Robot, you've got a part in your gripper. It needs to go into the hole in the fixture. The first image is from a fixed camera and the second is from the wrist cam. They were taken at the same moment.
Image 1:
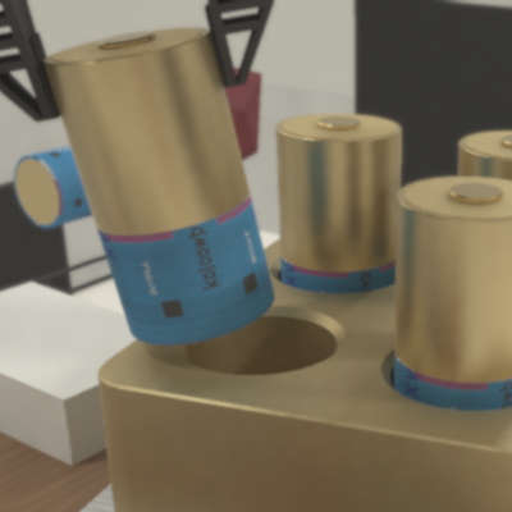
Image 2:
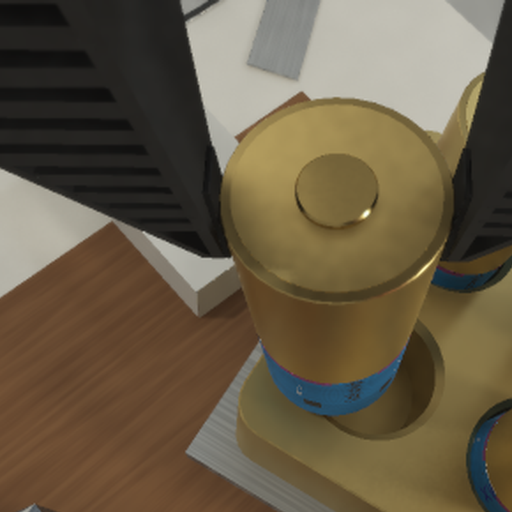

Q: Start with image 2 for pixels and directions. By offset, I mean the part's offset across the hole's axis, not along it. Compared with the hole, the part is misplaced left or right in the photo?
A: Left

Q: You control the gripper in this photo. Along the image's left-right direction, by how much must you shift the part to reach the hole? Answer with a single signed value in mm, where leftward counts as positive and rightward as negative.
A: -12.7 mm

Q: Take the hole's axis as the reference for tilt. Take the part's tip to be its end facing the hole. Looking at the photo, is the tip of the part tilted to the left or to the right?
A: To the right.

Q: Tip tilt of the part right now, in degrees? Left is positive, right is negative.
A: -10°

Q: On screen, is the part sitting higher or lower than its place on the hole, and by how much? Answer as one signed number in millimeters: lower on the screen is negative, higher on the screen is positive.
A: +1.3 mm

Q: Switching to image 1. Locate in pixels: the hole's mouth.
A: [262, 337]

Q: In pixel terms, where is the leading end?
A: [203, 312]

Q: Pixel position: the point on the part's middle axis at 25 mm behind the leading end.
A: [174, 210]

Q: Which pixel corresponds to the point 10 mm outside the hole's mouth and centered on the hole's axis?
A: [260, 298]

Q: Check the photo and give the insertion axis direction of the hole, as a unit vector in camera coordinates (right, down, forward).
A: [-0.05, 0.92, 0.39]

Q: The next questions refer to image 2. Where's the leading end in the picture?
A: [332, 351]

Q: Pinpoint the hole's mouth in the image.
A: [375, 368]

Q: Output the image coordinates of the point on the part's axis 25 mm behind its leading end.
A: [333, 307]

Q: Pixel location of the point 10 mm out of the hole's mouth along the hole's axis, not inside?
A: [385, 355]

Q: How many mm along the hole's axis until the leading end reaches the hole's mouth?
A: 6.9 mm

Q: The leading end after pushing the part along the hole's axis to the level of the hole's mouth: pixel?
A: [327, 361]

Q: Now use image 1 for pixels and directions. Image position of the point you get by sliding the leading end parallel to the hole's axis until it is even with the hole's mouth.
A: [205, 339]
